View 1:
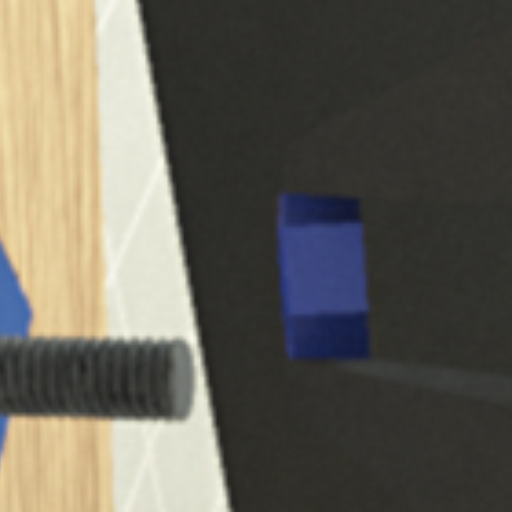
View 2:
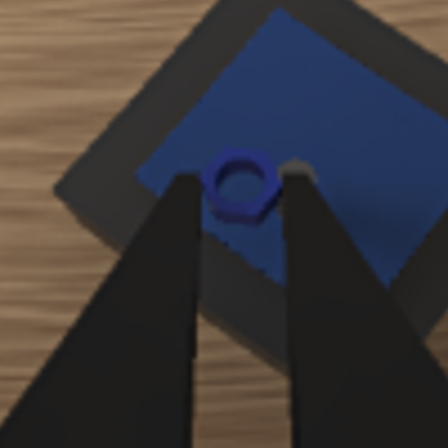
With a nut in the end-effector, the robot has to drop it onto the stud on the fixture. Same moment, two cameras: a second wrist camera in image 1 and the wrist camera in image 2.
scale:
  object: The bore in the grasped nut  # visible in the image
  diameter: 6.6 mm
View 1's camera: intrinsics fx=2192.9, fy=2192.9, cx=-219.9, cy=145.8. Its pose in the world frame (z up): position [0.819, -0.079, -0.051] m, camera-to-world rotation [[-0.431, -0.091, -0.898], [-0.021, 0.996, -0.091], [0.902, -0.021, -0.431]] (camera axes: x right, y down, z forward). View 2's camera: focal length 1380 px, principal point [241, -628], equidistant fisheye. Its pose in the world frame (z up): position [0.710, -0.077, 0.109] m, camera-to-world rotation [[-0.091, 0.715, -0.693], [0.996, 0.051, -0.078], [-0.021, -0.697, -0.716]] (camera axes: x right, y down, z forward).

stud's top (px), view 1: [185, 380]
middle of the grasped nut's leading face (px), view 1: [284, 277]
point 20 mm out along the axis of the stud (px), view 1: [490, 388]
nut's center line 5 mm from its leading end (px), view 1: [363, 273]
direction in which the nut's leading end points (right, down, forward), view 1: [-0.97, 0.06, 0.25]
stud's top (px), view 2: [295, 178]
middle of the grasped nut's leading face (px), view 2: [243, 193]
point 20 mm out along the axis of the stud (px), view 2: [298, 150]
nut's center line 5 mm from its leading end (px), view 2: [240, 180]
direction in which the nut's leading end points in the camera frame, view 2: [0.06, 0.82, 0.57]
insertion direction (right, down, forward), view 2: [0.02, 0.70, 0.72]
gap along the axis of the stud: 7.7 mm
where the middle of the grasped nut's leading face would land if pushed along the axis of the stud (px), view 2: [244, 202]
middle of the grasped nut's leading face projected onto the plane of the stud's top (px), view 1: [168, 277]
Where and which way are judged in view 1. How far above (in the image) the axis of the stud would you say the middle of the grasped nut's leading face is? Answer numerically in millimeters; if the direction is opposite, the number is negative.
6.9
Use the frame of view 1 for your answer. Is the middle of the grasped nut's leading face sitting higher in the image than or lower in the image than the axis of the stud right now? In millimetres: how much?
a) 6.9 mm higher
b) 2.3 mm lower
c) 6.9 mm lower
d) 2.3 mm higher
a
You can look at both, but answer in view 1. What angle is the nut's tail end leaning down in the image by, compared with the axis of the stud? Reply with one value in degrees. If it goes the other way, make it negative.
-3
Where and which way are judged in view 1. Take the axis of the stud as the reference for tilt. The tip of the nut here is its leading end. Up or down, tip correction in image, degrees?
Up 3°
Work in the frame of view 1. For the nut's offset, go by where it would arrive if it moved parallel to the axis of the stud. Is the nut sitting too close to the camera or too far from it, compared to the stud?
Too close
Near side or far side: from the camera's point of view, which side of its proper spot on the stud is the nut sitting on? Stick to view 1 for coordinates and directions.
Near side
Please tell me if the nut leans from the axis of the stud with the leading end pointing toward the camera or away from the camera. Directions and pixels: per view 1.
toward
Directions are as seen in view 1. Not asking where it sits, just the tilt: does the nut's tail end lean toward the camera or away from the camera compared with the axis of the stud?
away
